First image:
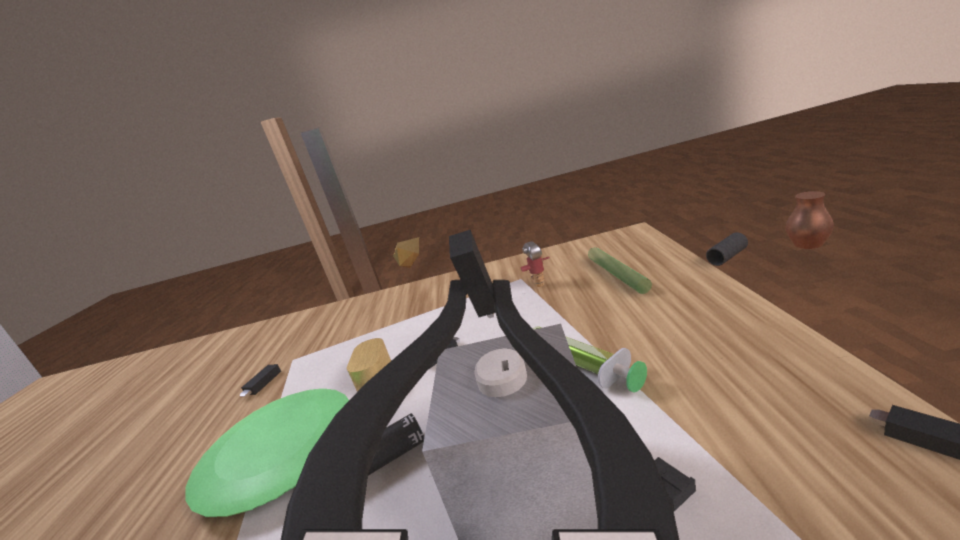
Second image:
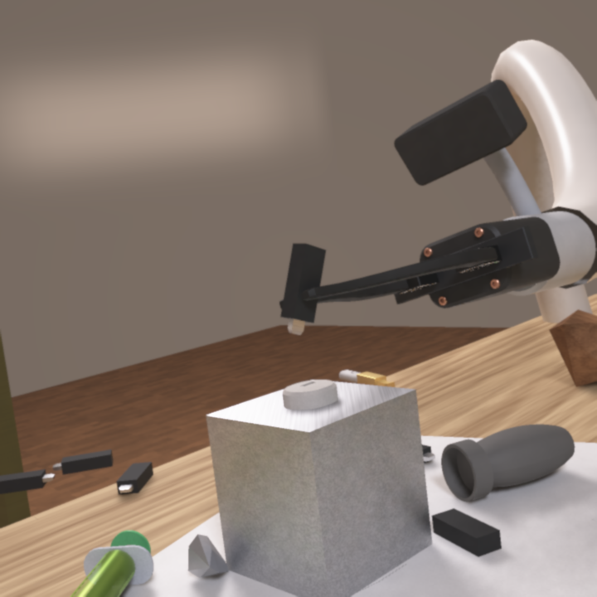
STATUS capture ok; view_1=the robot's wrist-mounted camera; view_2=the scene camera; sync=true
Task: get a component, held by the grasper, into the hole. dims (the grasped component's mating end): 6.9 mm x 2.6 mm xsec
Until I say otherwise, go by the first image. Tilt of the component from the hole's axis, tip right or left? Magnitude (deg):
right, 6°

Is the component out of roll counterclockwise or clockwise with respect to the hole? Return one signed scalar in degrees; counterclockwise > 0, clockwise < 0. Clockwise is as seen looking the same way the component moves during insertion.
0

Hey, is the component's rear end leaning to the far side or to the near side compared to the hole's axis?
near side

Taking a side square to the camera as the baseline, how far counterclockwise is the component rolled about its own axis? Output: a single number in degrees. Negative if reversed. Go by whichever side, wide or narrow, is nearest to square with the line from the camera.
-11

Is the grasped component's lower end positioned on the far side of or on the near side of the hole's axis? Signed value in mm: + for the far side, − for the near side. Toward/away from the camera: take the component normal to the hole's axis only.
4.3
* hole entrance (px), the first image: (505, 365)
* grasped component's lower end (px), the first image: (491, 313)
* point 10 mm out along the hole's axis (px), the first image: (499, 345)
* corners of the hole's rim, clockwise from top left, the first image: (501, 361), (507, 359), (508, 370), (502, 371)
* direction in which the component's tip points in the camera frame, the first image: [0.30, 0.70, 0.65]
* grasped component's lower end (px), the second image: (294, 334)
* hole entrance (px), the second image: (308, 384)
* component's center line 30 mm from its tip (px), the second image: (306, 264)
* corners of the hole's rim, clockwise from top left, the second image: (300, 385), (311, 381), (316, 382), (304, 386)
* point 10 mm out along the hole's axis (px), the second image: (305, 361)
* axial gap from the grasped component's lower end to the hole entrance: 22.5 mm
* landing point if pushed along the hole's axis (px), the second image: (301, 386)
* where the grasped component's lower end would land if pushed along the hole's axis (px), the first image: (504, 359)

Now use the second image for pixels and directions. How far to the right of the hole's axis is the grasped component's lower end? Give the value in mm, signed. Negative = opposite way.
-3.0

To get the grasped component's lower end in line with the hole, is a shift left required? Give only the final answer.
no
